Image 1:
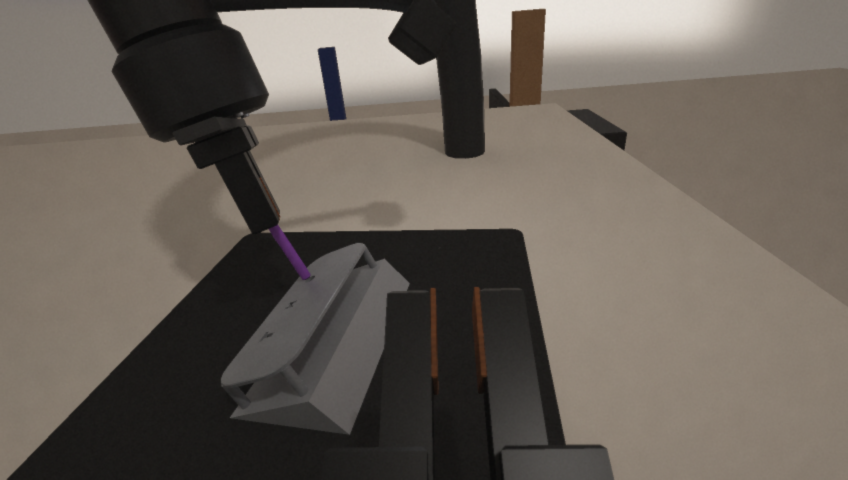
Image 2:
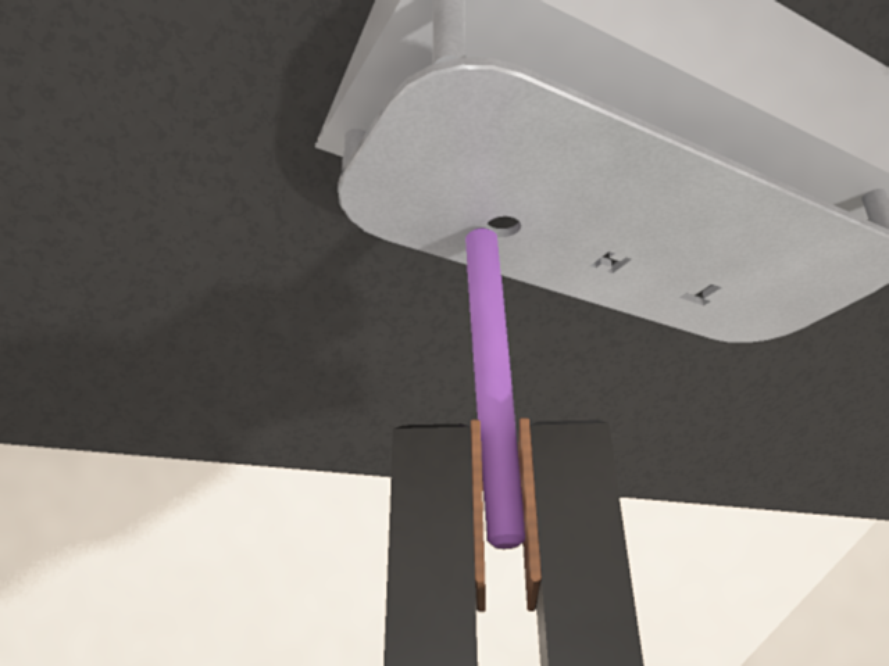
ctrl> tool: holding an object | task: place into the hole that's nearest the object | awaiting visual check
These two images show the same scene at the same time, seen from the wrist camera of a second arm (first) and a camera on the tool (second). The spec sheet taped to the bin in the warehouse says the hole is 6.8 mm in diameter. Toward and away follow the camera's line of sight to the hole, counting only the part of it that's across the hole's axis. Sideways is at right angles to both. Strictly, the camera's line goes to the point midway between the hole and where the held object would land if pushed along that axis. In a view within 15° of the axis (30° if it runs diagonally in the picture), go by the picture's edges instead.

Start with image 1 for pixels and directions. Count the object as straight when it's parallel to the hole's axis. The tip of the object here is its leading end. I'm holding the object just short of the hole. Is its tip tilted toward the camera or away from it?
Away from the camera.
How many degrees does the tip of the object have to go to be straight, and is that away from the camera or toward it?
2.1°, toward the camera
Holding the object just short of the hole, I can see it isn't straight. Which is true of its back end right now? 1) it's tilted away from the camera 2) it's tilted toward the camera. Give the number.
2
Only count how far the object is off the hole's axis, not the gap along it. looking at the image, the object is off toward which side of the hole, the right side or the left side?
the left side
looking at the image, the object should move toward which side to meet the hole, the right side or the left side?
the right side
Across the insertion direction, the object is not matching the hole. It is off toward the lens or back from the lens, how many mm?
Back from the lens, 4.5 mm.
